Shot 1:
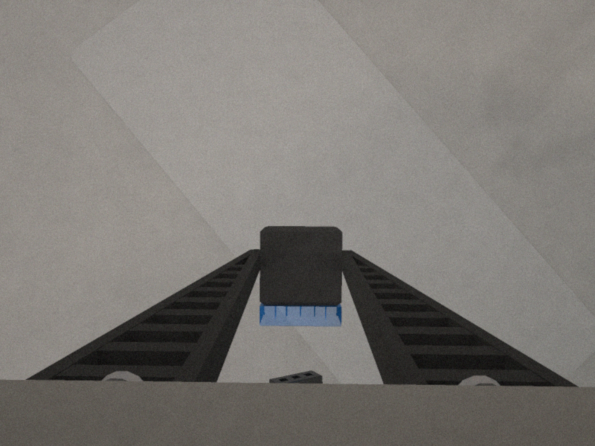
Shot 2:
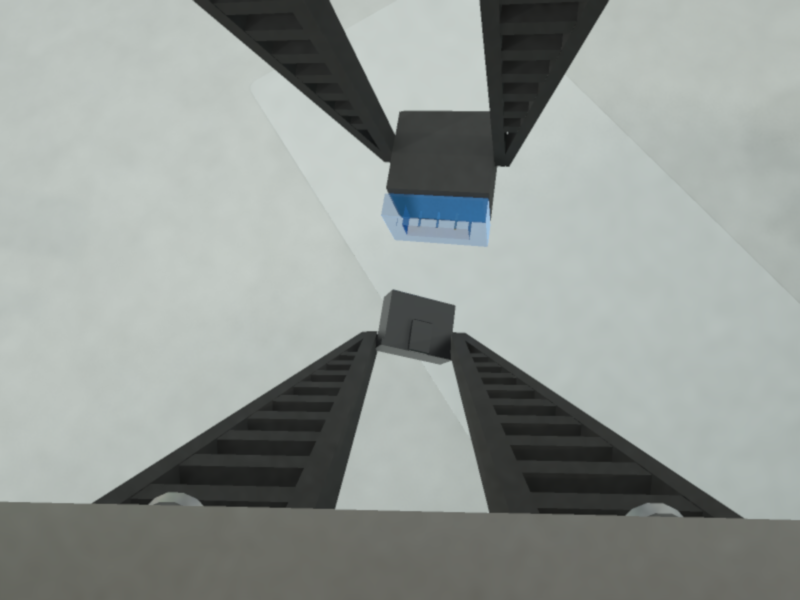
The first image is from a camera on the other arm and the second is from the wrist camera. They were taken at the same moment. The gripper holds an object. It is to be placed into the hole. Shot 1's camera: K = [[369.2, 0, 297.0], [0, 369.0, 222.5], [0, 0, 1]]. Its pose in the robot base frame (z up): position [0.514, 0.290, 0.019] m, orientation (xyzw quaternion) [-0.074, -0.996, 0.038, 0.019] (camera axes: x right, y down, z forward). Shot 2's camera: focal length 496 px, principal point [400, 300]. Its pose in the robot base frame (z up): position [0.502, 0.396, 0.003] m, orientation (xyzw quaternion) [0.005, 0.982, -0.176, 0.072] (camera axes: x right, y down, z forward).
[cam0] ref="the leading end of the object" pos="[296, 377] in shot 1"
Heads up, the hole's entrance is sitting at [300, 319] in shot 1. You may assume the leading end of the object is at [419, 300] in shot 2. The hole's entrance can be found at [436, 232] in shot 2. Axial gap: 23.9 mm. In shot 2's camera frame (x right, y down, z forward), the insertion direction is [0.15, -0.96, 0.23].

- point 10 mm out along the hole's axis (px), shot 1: [300, 342]
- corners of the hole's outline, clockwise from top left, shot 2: [401, 224], [467, 229], [469, 239], [406, 235]
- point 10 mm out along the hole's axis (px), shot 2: [431, 261]
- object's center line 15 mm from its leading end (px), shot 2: [413, 346]
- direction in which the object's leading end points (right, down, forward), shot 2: [0.14, -0.94, 0.32]
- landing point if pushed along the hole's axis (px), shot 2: [430, 229]
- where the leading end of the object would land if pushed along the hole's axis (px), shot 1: [296, 320]
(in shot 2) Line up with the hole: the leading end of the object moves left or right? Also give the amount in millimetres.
right, 2 mm
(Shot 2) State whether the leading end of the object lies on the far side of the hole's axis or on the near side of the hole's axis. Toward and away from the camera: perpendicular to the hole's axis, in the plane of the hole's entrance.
near side
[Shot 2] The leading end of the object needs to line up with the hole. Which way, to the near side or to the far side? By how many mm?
far side, 2 mm
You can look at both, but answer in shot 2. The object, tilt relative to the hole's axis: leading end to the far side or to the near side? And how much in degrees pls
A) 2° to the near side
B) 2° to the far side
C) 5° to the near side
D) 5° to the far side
D
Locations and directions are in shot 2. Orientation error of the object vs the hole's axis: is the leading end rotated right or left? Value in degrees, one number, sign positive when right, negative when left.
-1
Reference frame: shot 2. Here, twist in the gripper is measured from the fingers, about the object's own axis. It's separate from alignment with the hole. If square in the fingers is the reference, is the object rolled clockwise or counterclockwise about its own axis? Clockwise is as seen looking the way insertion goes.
clockwise
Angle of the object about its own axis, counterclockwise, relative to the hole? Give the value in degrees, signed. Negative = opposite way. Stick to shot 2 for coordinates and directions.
-30
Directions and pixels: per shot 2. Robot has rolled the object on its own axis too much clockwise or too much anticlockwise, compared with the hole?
clockwise
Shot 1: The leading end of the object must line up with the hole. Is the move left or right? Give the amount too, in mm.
right, 2 mm
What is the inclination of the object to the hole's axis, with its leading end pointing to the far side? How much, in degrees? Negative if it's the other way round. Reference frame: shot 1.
+5
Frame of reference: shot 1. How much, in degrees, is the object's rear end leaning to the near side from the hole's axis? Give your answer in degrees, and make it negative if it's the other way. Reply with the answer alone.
+5
